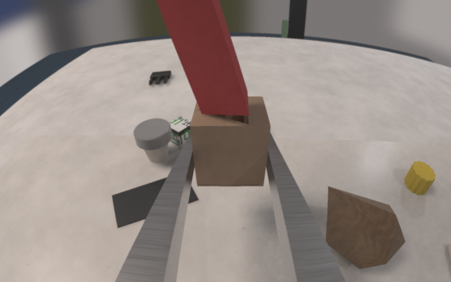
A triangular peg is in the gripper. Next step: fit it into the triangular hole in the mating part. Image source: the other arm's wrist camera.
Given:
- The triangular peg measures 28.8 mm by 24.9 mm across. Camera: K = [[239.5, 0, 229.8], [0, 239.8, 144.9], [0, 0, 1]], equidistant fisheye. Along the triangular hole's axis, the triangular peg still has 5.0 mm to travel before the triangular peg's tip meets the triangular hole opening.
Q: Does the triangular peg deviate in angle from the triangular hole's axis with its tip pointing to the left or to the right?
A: right
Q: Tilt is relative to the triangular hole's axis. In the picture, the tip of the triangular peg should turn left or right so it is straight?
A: left
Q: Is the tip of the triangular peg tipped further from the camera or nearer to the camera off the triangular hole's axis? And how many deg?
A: nearer, 1 degree
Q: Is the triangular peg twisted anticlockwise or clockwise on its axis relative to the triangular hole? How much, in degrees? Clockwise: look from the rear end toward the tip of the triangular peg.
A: clockwise, 2 degrees
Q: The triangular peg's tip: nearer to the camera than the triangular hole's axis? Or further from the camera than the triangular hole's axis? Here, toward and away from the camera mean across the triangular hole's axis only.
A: nearer
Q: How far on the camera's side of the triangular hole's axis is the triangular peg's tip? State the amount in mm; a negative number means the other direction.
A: 6.0
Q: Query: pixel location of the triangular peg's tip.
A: (232, 106)
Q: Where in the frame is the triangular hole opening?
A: (230, 109)
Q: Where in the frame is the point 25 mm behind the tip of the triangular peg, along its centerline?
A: (216, 60)
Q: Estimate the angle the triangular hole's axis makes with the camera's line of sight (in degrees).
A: 62 degrees
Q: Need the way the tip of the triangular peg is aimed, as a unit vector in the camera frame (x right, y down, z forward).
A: [0.29, 0.78, 0.55]
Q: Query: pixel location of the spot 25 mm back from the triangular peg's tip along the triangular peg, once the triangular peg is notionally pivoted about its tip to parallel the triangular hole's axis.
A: (232, 58)
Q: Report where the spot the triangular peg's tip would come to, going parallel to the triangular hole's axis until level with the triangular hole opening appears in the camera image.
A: (232, 114)
